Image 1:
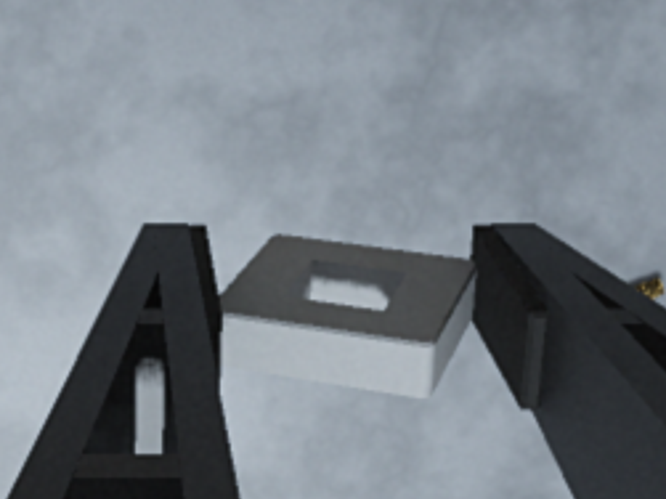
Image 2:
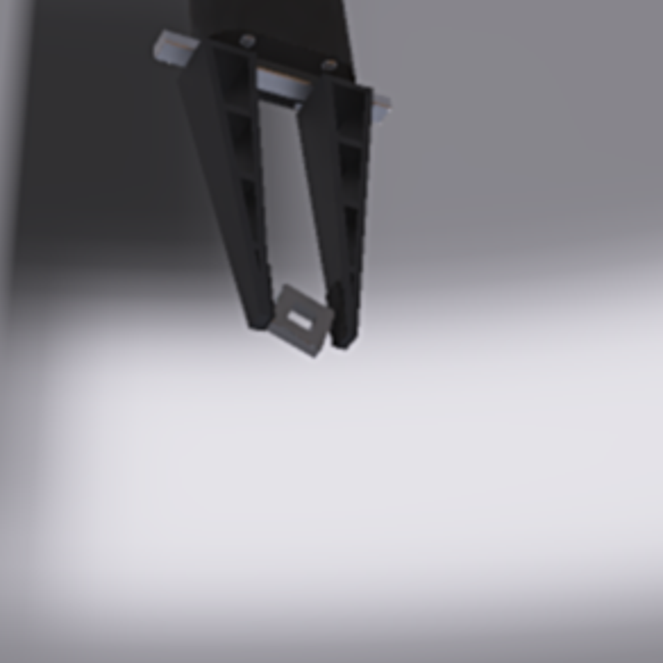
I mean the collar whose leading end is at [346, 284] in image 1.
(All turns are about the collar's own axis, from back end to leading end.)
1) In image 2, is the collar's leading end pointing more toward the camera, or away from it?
Toward
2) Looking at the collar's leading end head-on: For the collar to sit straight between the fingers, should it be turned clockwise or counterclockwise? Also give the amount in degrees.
Counterclockwise, 22.8°
